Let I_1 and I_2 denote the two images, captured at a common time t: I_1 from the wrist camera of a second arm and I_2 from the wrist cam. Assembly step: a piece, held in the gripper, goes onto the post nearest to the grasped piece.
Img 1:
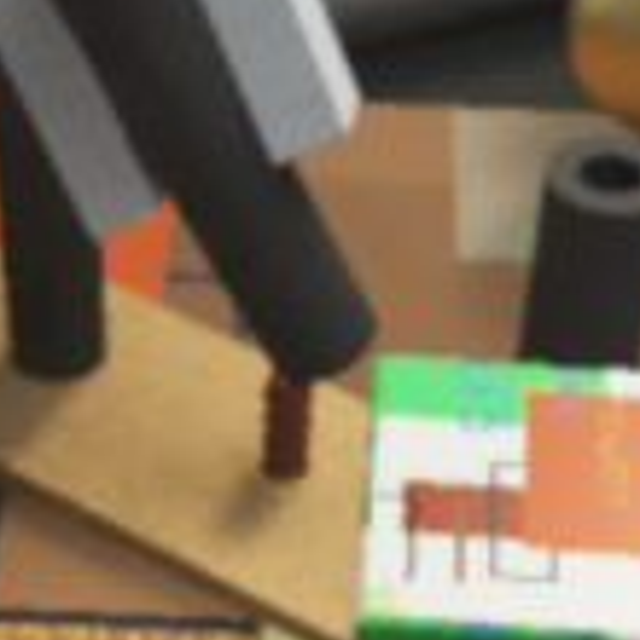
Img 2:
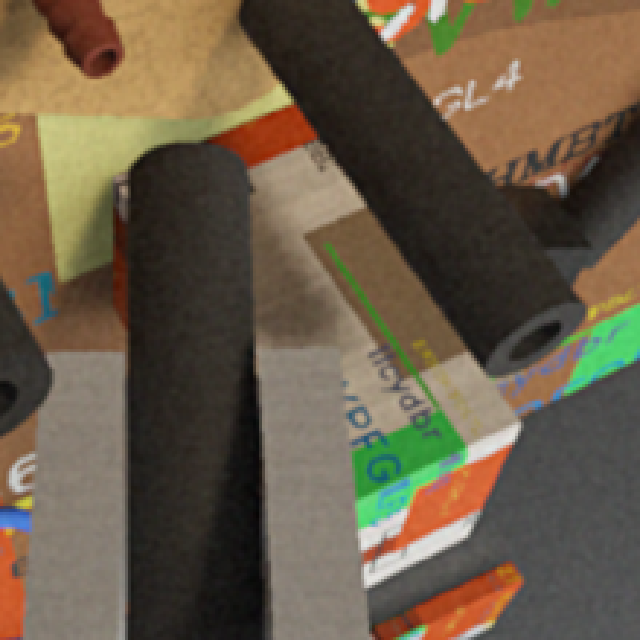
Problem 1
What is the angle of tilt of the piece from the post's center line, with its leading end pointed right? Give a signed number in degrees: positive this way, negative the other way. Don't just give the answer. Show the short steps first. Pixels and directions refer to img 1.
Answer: Leading end at x=325, y=345
30 mm back along its center line: x=184, y=96
If it were straight, that would be at x=343, y=59
The difference has a component of 157.6 px left
At about 11.49 px/mm, that's 157.6 / 11.49 = 13.7 mm
Its rear end leans asin(13.7 / 30) = 27° that way, so its leading end points right
Answer: 27

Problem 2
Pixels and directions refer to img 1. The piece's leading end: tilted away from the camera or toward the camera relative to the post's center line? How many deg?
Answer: away, 3 deg

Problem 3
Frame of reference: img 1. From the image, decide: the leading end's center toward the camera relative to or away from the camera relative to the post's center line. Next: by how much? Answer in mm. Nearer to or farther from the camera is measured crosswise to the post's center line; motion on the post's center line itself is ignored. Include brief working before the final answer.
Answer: Img 1: leading end at x=325, y=345, post at x=289, y=373
Img 2: leading end at x=187, y=173, post at x=104, y=61
Let g be the gap along the axis, d the offset away from img 1's camera, and s the offset to the right in img 1
s ≈ 3.5 mm
In img 1 it looks 2.8 mm out along the axis: 0.79 g + 0.61 d - 0.01 s = 2.8
In img 2 it looks 12.7 mm out along the axis: 0.81 g - 0.55 d + 0.19 s = 12.7
Solving: g = 9.6 mm, d = -7.8 mm
Answer: toward, 7.8 mm
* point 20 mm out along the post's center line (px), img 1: x=297, y=205
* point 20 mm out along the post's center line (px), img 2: x=209, y=224
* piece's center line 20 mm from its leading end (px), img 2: x=191, y=367
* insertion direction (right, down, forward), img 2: [-0.47, -0.78, 0.41]
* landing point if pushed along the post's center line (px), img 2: x=140, y=100
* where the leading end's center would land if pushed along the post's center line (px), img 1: x=321, y=422
